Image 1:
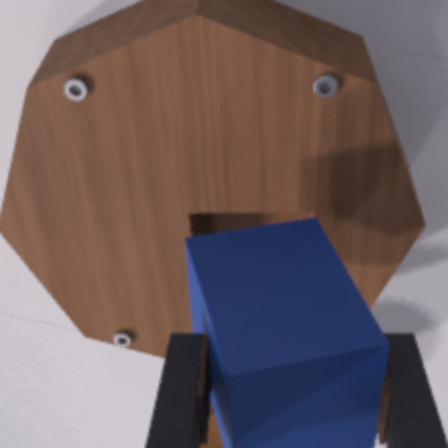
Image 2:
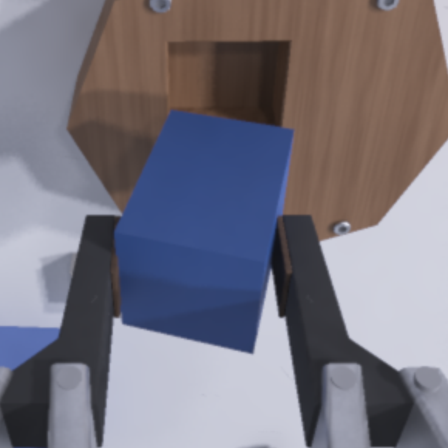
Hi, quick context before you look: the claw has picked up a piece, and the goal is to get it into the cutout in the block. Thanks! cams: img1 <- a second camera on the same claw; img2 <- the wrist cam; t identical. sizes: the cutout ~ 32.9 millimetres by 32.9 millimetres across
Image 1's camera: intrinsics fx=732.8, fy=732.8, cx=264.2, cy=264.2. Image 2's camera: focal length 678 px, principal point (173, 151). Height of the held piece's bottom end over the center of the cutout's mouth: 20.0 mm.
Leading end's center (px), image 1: (252, 279)
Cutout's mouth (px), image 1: (253, 262)
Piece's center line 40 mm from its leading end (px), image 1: (300, 396)
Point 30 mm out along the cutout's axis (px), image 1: (251, 337)
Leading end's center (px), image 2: (228, 166)
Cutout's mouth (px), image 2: (226, 93)
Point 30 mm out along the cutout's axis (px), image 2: (233, 160)
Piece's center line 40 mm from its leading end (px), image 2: (192, 278)
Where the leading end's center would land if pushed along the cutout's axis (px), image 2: (224, 123)
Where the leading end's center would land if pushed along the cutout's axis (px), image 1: (253, 232)
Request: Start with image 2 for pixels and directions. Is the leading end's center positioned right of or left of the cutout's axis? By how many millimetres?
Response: Left, 1.5 mm
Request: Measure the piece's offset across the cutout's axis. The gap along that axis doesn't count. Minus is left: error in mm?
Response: -1.5 mm
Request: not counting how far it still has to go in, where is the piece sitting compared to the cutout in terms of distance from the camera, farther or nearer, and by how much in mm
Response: farther, 10.3 mm
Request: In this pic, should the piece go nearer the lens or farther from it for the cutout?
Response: Nearer
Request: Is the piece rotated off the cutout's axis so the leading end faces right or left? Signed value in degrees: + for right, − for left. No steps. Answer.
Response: +15
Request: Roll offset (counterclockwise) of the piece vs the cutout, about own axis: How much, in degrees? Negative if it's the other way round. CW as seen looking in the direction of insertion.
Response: -1
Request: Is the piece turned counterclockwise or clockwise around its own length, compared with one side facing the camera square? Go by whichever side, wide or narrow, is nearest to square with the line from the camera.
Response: Counterclockwise
